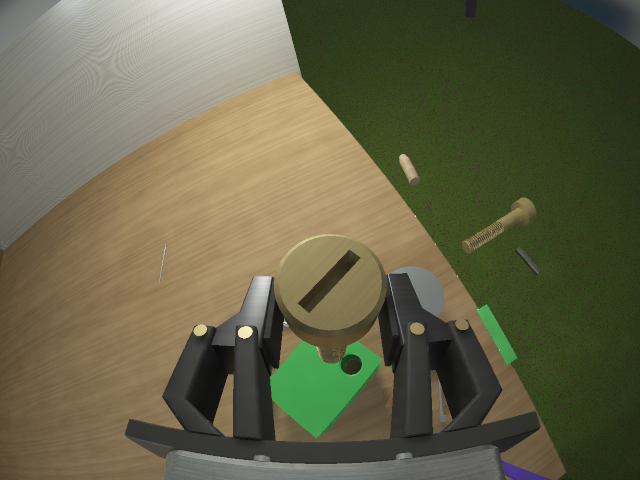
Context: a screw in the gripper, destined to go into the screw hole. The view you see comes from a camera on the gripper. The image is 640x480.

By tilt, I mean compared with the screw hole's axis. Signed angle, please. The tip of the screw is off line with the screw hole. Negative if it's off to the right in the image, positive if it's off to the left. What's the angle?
8°
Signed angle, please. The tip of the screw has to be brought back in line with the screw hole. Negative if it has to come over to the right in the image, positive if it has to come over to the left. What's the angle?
-8°
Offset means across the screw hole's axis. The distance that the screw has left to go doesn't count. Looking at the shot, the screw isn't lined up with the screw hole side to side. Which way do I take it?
Right
